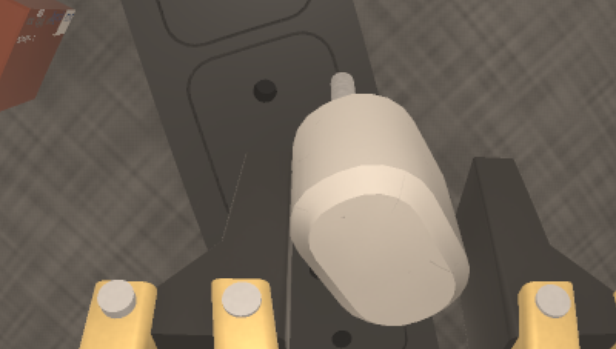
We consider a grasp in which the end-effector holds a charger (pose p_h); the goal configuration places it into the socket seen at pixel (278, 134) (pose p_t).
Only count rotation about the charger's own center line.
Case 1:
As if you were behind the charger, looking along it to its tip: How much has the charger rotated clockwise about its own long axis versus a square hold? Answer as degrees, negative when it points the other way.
-31.3
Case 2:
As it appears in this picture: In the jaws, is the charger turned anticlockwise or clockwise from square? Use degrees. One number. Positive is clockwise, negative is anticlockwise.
-31.3
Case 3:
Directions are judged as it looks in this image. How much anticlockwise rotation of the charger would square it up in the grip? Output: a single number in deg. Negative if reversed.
-31.3
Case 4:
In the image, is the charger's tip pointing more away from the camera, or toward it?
away
